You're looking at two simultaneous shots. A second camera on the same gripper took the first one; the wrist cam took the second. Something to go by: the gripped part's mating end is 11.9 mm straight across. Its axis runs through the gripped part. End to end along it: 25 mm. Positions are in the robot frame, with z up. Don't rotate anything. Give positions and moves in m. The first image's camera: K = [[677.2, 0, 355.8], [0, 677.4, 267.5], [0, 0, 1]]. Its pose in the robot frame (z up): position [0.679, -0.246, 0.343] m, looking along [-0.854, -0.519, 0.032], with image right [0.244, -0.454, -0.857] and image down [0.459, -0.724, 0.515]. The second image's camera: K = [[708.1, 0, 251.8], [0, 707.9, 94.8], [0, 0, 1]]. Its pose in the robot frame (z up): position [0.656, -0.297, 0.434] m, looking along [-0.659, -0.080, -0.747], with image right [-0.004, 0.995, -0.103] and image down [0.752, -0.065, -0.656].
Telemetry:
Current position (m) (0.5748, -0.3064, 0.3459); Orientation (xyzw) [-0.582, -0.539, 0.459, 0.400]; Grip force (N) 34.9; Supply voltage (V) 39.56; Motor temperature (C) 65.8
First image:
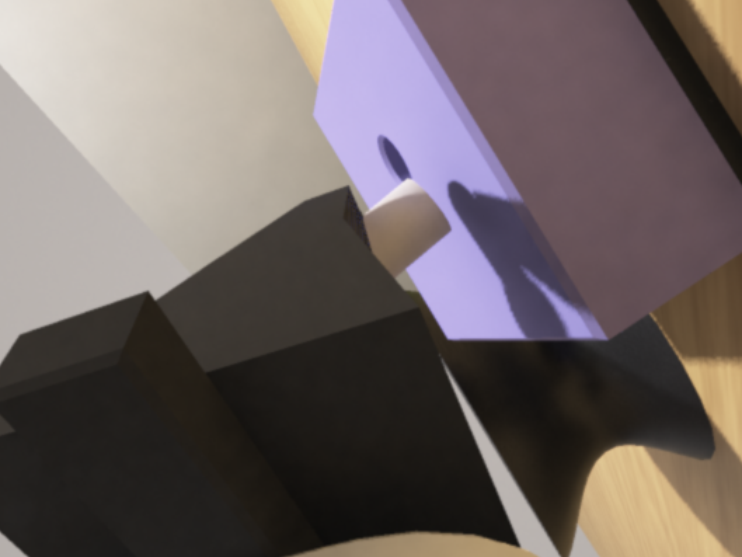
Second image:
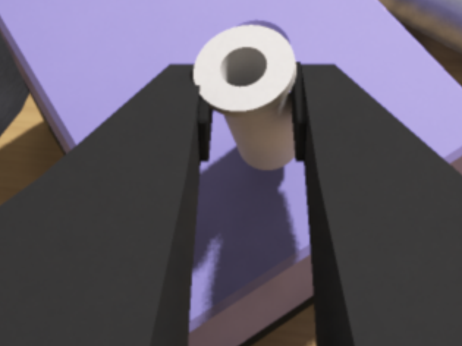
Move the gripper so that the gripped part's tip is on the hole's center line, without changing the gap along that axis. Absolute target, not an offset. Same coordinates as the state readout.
(0.5498, -0.3082, 0.3501)
